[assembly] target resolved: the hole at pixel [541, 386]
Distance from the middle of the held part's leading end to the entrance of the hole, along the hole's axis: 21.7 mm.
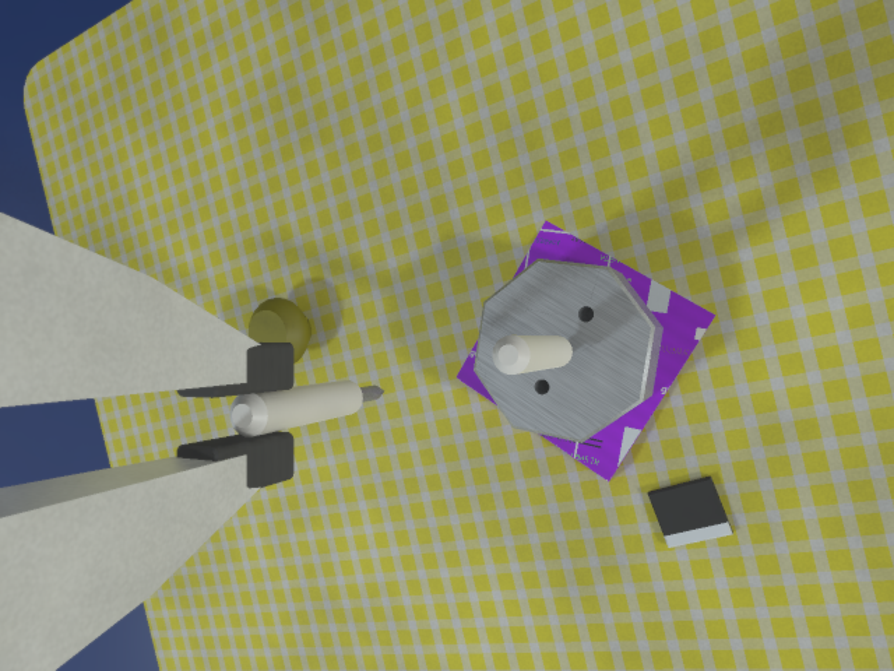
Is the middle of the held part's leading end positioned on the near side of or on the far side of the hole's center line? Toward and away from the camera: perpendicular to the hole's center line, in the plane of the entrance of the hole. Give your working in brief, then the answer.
Leading end at [383, 391], hole at [541, 386]
Gap along the axis ≈ 21.7 mm
Pushed straight in, it lands at [417, 386]
Its miss has a component of 122.4 px to the far side
Scale that way ≈ 3.18 px/mm
Offset = 122.4 / 3.18 = 38.5 mm
Answer: Far side
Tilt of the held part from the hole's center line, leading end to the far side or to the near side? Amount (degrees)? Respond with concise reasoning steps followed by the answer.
Leading end at [383, 391]
50 mm back along its center line: [285, 408]
If it were straight, that would be at [271, 407]
The difference has a component of 13.1 px to the near side
At about 3.96 px/mm, that's 13.1 / 3.96 = 3.3 mm
Its rear end leans asin(3.3 / 50) = 4° that way, so its leading end points to the far side
Answer: 4° to the far side
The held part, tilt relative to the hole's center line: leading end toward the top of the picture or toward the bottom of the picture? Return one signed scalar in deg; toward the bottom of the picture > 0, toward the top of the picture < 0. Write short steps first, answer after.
Leading end at [383, 391]
50 mm back along its center line: [285, 408]
If it were straight, that would be at [271, 407]
The difference has a component of 3.0 px toward the bottom of the picture
At about 4.79 px/mm, that's 3.0 / 4.79 = 0.6 mm
Its rear end leans asin(0.6 / 50) = 1° that way, so its leading end points toward the top of the picture
Answer: -1
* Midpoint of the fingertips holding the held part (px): [275, 410]
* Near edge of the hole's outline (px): [549, 385]
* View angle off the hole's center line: 15°
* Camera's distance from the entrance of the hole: 20.0 cm
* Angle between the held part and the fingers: 6°
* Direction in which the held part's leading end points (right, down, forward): [0.32, 0.00, 0.95]
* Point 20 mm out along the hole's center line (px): [521, 392]
